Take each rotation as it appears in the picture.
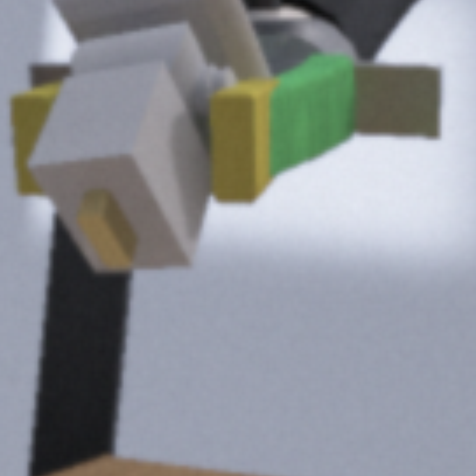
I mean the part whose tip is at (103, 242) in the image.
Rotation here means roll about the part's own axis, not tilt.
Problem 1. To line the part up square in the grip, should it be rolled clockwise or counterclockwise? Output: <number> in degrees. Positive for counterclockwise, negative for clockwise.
-10
